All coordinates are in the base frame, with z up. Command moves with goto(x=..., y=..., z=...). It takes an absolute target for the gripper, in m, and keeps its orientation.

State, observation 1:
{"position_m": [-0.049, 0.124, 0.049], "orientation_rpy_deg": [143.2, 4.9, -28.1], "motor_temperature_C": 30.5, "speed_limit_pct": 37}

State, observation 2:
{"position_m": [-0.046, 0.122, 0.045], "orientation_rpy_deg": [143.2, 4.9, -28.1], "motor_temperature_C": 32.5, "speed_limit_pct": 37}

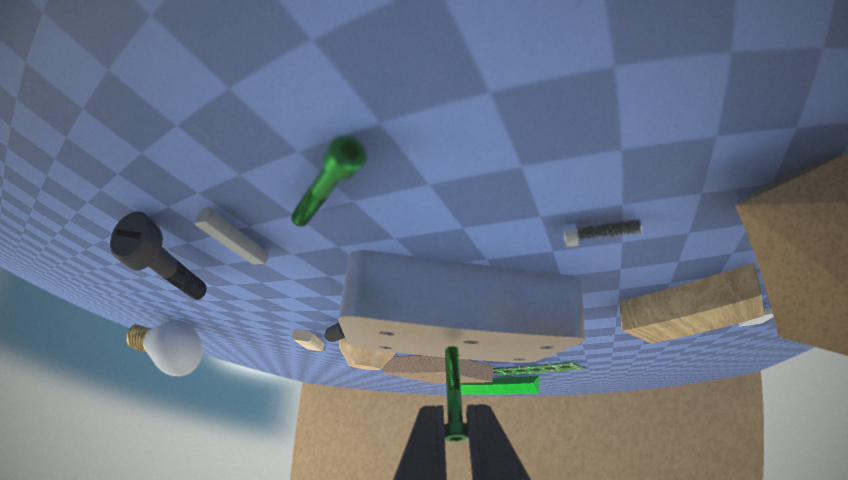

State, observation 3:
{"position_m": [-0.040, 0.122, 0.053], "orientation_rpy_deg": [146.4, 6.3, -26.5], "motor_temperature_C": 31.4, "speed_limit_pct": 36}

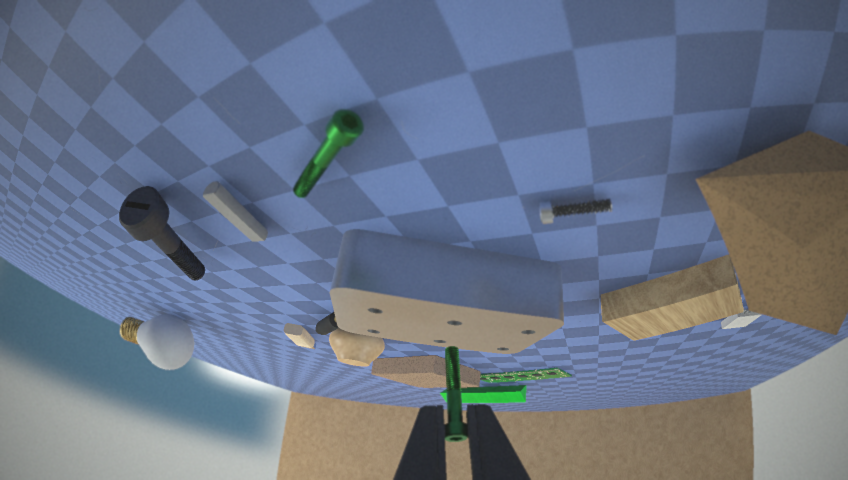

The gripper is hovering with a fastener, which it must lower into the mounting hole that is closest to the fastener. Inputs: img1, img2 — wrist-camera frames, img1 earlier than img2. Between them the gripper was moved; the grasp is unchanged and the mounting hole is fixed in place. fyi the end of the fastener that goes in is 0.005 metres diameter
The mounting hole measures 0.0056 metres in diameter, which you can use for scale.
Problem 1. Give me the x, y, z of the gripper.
[-0.040, 0.122, 0.053]
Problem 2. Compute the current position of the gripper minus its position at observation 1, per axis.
[0.009, -0.002, 0.004]
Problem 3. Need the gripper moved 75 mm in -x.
goto(x=-0.115, y=0.122, z=0.053)
